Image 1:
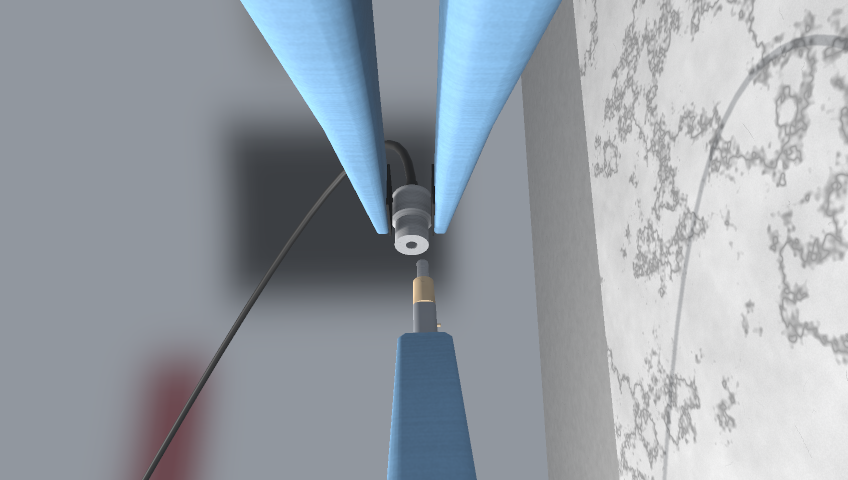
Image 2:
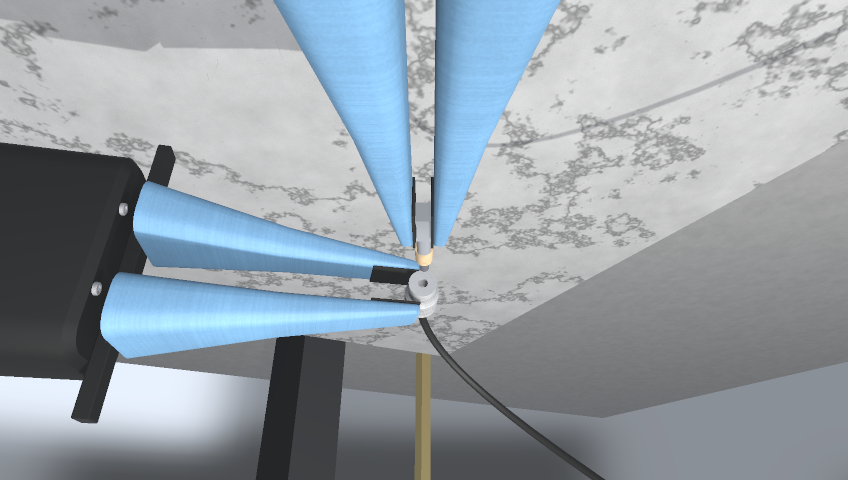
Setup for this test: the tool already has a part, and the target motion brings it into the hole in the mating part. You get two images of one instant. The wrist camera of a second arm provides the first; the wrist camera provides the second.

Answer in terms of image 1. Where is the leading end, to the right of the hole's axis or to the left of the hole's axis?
right

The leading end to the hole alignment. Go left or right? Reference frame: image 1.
left

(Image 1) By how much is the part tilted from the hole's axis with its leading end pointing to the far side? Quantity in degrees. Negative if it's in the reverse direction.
+3

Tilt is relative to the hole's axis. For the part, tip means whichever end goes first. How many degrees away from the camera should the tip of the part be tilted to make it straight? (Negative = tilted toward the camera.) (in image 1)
-3°
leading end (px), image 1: [422, 262]
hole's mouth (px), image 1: [411, 245]
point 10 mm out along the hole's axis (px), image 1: [411, 268]
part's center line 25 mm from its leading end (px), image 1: [425, 325]
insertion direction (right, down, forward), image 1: [-0.01, -0.80, 0.61]
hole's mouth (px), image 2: [422, 283]
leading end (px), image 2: [424, 267]
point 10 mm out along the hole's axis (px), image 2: [423, 273]
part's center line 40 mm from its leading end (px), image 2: [423, 216]
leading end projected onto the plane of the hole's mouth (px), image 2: [423, 275]
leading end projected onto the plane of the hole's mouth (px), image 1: [422, 245]
